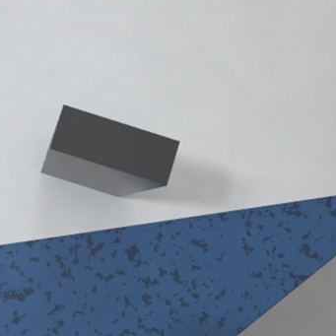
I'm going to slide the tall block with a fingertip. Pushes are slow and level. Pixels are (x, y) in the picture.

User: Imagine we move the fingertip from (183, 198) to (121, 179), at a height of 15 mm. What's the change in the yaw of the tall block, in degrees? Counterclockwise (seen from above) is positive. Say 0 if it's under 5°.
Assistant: 0
